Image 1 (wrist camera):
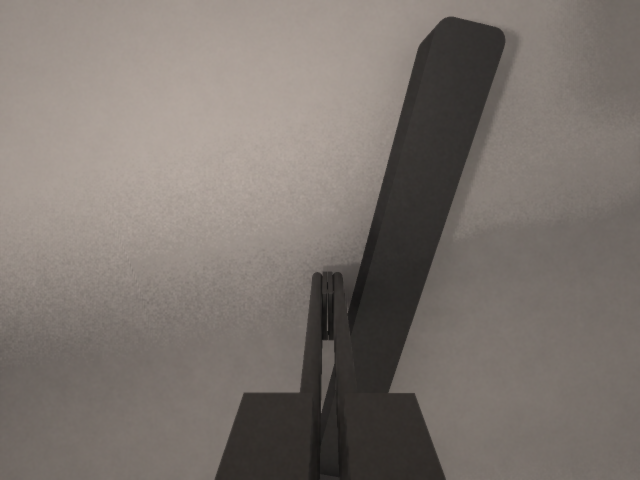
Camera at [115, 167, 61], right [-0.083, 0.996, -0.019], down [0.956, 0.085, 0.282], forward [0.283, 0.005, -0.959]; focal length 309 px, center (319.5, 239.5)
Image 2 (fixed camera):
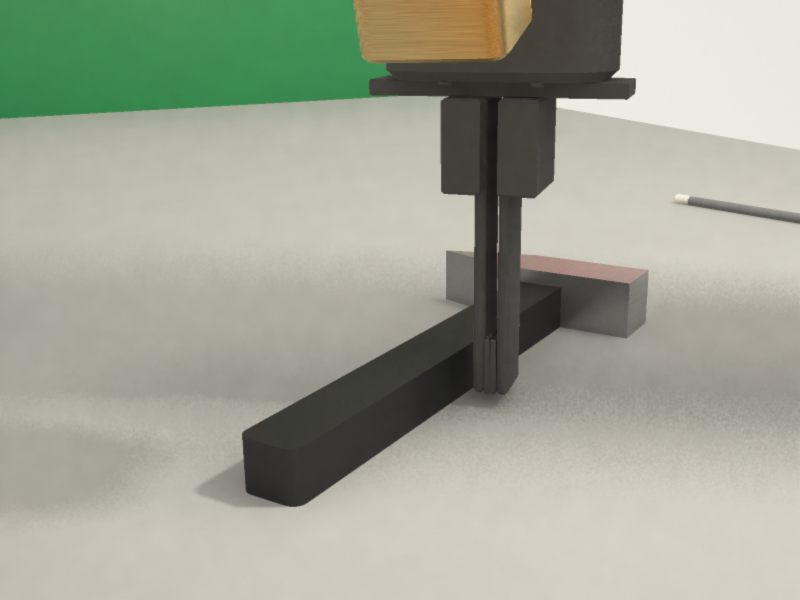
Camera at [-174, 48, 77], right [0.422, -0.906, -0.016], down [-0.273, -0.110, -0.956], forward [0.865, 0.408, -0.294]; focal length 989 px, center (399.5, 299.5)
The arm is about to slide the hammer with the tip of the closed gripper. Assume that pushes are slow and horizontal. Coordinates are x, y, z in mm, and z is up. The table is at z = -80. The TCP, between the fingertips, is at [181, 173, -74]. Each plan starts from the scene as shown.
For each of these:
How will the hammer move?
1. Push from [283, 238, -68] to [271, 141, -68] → It slides, and turns counterclockwise by about 30° (seen from above).
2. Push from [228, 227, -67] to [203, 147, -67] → It slides, and turns counterclockwise by about 45° (seen from above).
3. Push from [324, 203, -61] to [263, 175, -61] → It slides along with almost no turn.
